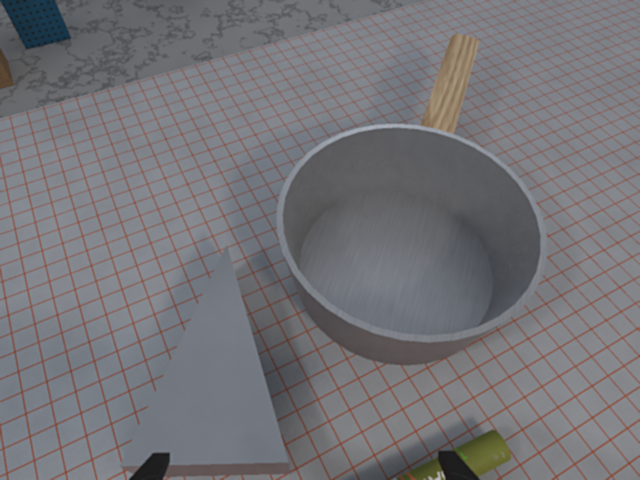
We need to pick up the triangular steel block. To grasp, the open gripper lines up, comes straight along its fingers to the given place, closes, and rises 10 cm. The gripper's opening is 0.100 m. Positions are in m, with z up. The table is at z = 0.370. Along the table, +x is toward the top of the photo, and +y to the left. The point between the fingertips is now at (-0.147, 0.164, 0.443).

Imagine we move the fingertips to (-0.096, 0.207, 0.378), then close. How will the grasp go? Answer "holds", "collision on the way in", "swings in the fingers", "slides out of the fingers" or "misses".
slides out of the fingers

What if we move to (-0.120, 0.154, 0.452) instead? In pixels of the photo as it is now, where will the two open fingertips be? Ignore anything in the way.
(203, 376) and (458, 375)

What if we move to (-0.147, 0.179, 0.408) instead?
(155, 472) and (386, 470)

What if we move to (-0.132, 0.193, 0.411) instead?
(129, 433) and (354, 432)

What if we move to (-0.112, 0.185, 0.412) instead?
(154, 388) and (368, 387)
